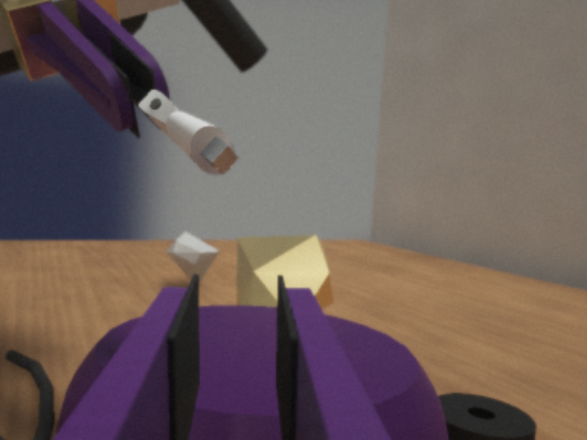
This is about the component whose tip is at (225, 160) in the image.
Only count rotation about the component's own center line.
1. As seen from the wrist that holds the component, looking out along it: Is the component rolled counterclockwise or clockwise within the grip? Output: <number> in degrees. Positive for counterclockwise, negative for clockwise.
-29.2

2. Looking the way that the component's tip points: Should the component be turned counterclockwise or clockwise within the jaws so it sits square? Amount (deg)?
29.2° counterclockwise

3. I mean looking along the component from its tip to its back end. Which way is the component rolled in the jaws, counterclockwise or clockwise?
Counterclockwise

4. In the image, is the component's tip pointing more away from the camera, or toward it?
Toward

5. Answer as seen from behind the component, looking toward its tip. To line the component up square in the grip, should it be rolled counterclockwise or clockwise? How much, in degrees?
29.2° counterclockwise
